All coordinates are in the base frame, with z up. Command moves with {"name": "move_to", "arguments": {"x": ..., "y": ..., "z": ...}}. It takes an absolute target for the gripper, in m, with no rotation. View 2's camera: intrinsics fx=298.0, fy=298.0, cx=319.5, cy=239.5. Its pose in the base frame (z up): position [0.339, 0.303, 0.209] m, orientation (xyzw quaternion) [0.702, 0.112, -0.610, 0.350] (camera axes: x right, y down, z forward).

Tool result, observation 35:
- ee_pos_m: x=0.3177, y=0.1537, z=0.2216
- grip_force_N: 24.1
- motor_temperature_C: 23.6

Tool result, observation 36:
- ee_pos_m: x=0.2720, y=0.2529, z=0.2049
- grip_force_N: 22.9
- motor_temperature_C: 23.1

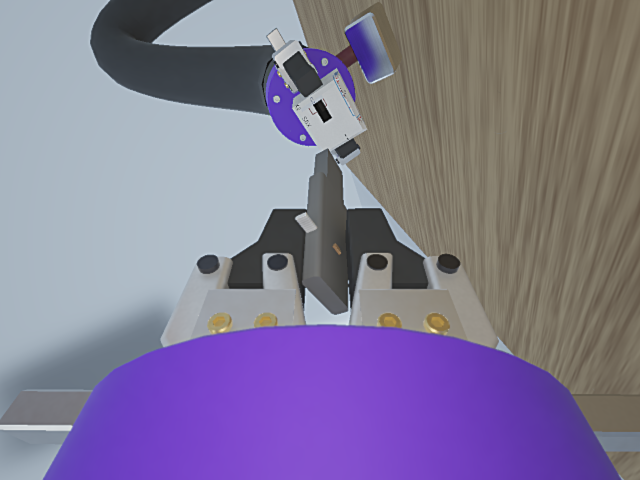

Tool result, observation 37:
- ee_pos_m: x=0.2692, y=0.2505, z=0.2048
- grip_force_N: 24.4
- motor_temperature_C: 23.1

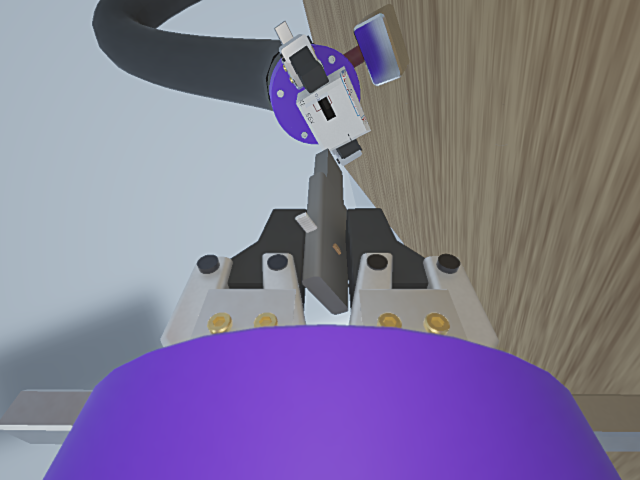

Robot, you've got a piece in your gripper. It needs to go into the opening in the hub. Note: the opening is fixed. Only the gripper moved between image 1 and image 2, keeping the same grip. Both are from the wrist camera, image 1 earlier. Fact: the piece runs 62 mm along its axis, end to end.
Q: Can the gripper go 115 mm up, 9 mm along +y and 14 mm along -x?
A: {"name": "move_to", "arguments": {"x": 0.2552, "y": 0.2595, "z": 0.3198}}

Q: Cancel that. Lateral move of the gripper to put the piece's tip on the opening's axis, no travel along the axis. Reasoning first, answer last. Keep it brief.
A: Now at x=0.2692, y=0.2505, z=0.2048
Move by x=0.0001, y=-0.0015, z=-0.0004
x: 0.2692 + 0.0001 = 0.2693
y: 0.2505 - 0.0015 = 0.2490
z: 0.2048 - 0.0004 = 0.2044
=> {"name": "move_to", "arguments": {"x": 0.2693, "y": 0.2490, "z": 0.2044}}
